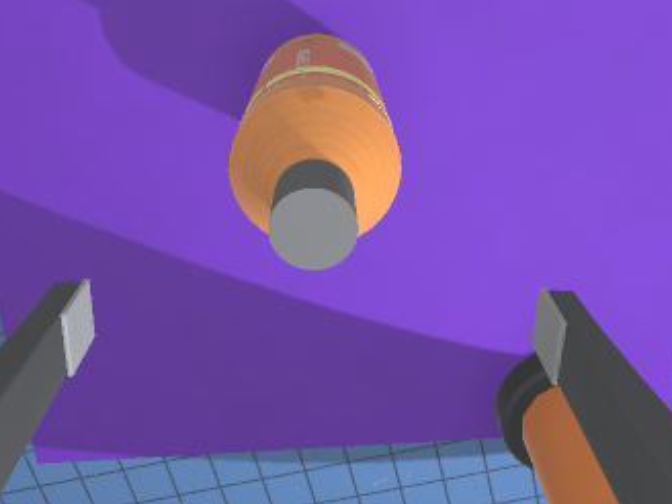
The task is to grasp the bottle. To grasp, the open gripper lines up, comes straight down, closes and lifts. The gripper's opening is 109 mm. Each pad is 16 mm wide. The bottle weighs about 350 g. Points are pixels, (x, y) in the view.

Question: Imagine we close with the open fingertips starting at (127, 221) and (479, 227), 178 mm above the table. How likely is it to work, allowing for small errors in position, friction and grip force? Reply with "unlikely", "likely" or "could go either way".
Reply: could go either way
